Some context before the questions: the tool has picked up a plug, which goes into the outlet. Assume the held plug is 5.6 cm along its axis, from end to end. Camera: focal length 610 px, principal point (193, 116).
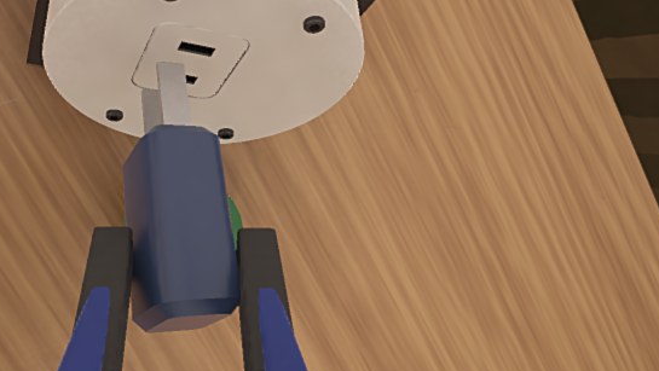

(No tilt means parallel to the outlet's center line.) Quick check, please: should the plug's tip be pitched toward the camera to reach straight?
No
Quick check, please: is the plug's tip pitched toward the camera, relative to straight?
Yes
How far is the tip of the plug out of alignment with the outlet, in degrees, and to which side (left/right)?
7 degrees, left
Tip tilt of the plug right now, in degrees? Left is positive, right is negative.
+7°
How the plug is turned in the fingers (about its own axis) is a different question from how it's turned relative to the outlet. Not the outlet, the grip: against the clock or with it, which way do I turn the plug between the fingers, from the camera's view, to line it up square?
against
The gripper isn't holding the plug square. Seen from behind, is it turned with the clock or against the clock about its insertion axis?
It's turned with the clock.
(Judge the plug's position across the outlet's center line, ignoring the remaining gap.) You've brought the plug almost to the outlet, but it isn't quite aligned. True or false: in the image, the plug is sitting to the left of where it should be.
True
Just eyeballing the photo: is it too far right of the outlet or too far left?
It's too far left.
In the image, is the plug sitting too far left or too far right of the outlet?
Left
